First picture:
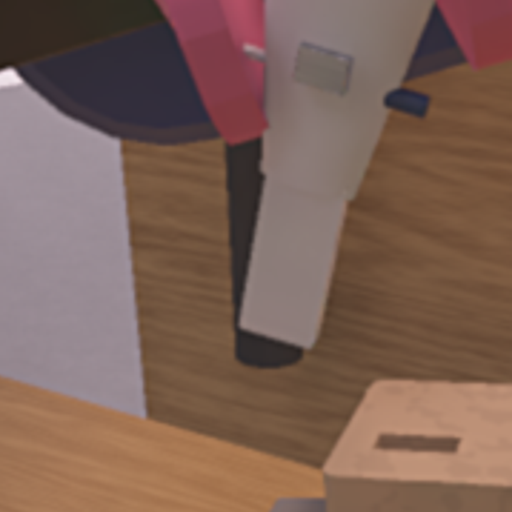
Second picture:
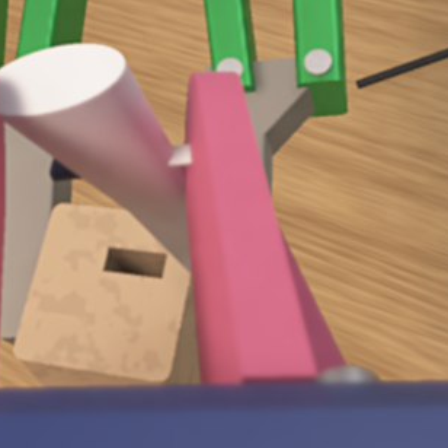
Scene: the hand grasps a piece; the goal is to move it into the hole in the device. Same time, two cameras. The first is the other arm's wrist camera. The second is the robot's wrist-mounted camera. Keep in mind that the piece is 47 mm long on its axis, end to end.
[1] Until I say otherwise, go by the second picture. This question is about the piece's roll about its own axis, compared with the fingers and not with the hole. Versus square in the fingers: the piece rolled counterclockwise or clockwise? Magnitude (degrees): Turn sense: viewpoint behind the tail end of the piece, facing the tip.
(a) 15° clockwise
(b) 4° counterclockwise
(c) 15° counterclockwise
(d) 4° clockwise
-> a
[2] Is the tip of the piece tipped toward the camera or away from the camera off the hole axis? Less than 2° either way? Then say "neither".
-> toward
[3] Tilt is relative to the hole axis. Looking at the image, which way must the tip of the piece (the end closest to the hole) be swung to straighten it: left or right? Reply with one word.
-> left
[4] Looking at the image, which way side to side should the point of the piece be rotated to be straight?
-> Left
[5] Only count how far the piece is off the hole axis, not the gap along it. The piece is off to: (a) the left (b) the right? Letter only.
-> b
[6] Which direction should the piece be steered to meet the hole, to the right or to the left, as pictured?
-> It should be steered to the left.
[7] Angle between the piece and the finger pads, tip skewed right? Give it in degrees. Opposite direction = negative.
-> 30
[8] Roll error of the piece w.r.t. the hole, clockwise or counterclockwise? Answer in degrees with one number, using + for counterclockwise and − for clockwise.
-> 2
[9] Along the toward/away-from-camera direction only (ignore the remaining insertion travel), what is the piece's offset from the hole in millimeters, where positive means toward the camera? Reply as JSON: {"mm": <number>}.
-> {"mm": 12.1}
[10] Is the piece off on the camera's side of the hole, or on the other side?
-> the camera's side
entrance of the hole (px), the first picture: [417, 443]
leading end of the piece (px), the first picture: [278, 333]
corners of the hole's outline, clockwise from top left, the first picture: [379, 433], [462, 437], [456, 453], [371, 449]
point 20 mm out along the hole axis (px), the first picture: [409, 273]
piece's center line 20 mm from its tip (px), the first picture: [312, 164]
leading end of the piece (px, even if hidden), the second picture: [224, 268]
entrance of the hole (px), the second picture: [134, 262]
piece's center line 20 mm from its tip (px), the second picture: [159, 198]
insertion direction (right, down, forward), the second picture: [0.23, 0.52, 0.82]
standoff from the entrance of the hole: 11.3 mm
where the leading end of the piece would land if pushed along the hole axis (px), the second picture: [234, 299]
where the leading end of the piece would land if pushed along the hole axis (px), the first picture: [288, 422]
